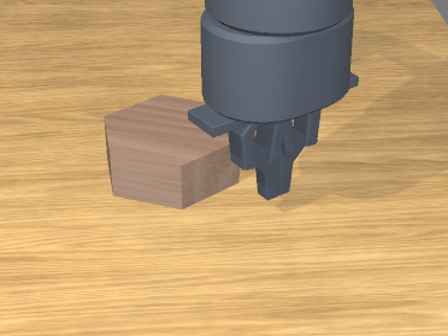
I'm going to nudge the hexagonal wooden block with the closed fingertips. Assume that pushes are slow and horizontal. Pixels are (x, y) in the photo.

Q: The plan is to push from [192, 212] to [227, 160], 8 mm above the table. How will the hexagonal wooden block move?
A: It slides, and turns counterclockwise by about 30° (seen from above).

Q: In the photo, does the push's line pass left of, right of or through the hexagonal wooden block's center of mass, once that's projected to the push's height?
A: Right of it

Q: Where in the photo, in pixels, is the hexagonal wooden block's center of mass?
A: [171, 149]

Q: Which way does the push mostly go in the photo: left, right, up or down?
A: up
